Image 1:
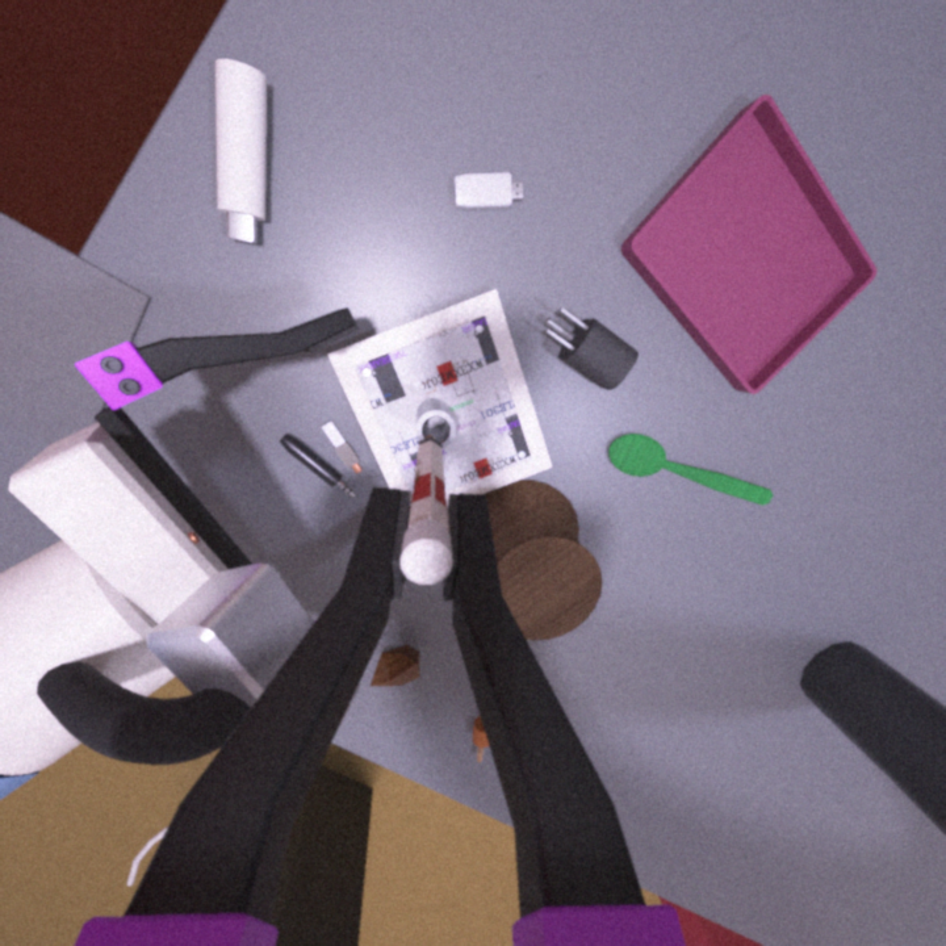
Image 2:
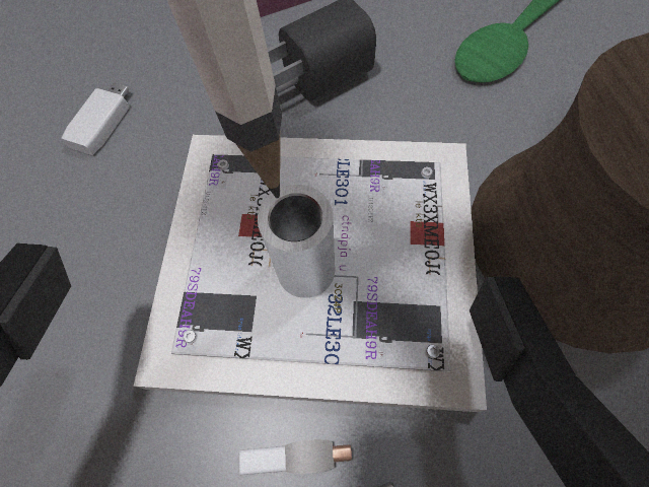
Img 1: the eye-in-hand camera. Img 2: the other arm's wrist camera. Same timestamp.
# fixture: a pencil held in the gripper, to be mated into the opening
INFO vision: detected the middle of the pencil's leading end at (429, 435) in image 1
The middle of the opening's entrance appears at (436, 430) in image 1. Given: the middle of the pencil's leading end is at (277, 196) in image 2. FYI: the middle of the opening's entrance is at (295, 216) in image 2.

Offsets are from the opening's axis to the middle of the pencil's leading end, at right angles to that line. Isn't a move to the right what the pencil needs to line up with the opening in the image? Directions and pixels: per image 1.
Yes
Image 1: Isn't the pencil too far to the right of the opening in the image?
No
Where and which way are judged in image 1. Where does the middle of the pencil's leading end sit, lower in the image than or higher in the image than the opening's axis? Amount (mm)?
1.3 mm higher
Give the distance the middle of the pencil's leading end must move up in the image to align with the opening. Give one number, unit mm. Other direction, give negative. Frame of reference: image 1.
-1.3
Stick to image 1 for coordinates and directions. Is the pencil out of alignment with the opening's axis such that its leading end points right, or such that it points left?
Right
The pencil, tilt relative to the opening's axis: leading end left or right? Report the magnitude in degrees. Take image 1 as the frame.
1.9 deg right
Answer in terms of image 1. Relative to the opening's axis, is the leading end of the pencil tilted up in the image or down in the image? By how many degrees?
0.7 deg down
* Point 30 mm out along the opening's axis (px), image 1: (439, 445)
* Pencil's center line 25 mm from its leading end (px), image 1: (429, 448)
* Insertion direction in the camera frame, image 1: [-0.12, -0.32, 0.94]
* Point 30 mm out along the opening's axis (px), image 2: (280, 145)
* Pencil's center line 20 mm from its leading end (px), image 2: (260, 143)
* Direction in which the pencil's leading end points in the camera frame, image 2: [0.06, 0.39, 0.92]
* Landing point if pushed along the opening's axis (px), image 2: (285, 225)
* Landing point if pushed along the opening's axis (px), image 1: (429, 427)
